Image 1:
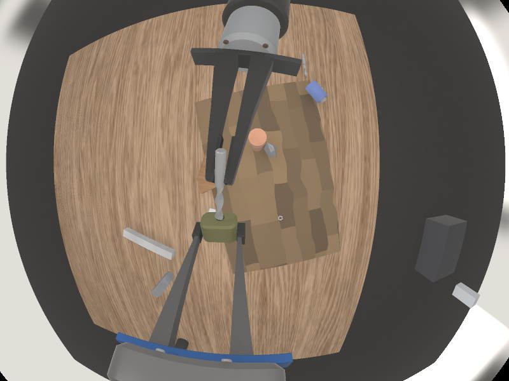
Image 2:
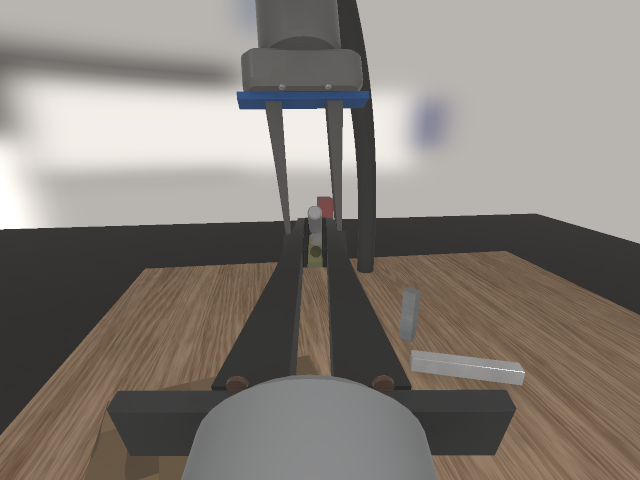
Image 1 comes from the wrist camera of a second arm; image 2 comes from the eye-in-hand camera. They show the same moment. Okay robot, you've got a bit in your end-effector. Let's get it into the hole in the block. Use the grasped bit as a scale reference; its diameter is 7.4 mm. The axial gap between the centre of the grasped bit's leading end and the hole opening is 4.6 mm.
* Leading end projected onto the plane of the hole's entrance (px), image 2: (315, 244)
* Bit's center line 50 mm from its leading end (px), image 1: (220, 170)
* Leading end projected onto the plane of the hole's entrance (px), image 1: (219, 221)
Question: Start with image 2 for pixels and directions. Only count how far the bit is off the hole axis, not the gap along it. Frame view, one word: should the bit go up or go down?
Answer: down
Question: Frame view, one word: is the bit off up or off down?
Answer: up
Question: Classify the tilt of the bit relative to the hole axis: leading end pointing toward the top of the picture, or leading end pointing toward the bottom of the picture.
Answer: Down
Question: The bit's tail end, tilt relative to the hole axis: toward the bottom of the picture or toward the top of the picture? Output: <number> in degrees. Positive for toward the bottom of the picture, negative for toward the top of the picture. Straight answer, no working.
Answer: -4
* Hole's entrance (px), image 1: (220, 217)
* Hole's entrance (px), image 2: (315, 251)
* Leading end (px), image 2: (316, 242)
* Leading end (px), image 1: (218, 218)
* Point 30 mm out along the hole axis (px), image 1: (216, 190)
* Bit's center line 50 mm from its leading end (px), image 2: (315, 221)
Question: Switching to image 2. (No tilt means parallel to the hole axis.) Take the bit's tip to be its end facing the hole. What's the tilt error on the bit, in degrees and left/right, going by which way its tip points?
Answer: 7° right
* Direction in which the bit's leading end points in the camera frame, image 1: [-0.12, 0.78, 0.61]
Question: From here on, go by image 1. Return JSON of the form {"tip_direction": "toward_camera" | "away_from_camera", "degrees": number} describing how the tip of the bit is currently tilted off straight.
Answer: {"tip_direction": "away_from_camera", "degrees": 6}
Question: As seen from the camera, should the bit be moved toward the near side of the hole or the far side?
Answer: far
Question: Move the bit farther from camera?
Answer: Yes
